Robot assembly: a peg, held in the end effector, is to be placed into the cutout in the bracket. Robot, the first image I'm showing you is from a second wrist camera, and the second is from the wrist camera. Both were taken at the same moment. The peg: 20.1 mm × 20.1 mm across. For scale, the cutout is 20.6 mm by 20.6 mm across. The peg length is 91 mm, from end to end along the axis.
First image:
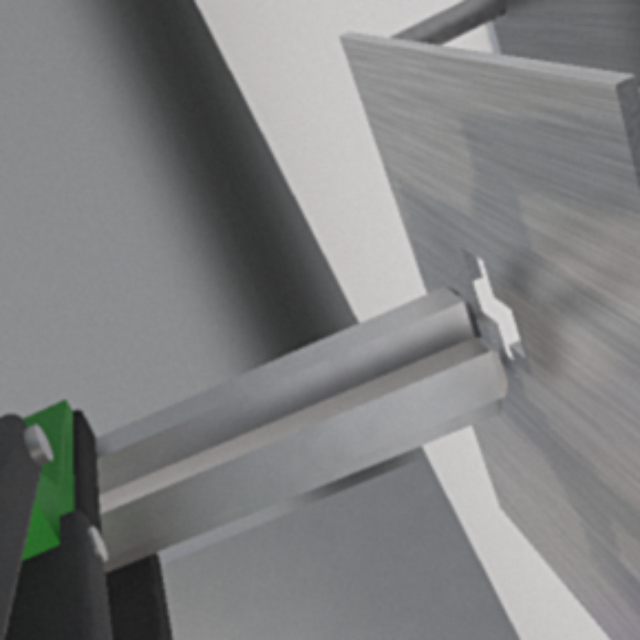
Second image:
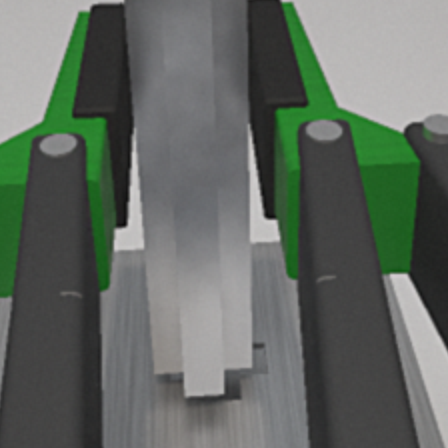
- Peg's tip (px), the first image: (480, 346)
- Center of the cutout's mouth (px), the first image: (490, 312)
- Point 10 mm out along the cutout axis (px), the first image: (427, 339)
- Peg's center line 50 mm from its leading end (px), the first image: (181, 472)
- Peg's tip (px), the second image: (203, 360)
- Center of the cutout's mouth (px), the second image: (218, 360)
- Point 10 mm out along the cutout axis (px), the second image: (217, 326)
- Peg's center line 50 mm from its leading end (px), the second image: (193, 162)
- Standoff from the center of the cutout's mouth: 4 mm
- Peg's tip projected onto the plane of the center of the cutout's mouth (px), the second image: (203, 372)
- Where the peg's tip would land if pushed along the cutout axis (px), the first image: (503, 337)
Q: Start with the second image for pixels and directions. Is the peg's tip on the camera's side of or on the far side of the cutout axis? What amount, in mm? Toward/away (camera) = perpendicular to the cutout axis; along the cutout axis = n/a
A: Camera's side, 3 mm
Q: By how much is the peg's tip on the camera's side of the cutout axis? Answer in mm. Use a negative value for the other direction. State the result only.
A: 3
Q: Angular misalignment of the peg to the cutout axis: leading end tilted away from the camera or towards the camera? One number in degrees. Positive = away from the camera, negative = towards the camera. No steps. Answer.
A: -1.0
